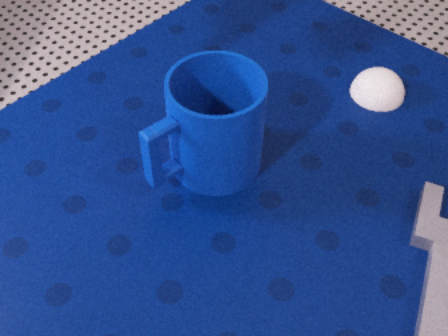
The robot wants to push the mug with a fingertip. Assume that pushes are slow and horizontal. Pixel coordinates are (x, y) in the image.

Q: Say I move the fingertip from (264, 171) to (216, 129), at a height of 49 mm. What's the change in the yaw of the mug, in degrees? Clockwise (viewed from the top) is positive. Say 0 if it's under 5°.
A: 0
